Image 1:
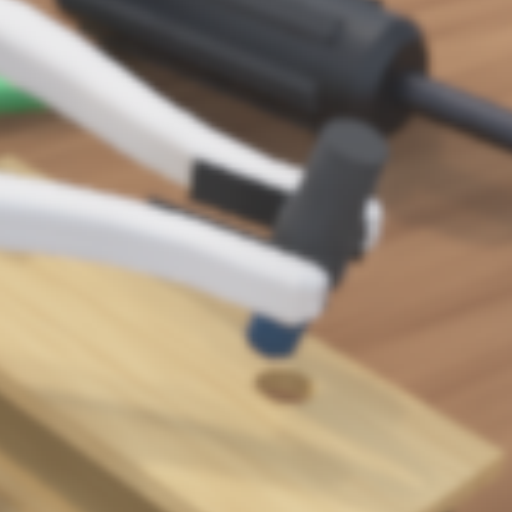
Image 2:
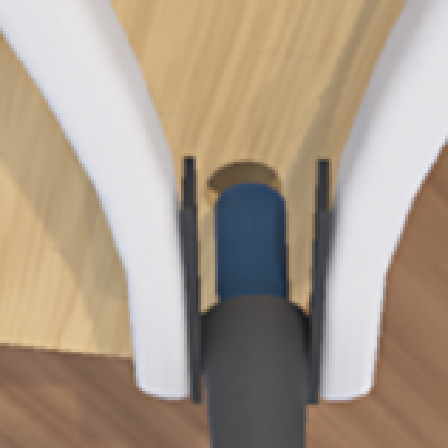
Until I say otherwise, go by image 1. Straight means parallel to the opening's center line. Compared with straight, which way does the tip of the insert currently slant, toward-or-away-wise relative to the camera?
Away from the camera
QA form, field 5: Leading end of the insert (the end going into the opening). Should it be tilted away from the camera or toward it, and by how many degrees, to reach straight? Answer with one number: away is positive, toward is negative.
-8°
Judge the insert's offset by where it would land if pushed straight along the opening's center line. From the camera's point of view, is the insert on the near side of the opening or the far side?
The far side.
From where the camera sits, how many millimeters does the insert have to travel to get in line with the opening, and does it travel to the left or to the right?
3 mm, to the right
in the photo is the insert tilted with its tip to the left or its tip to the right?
left
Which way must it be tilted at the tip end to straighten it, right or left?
right
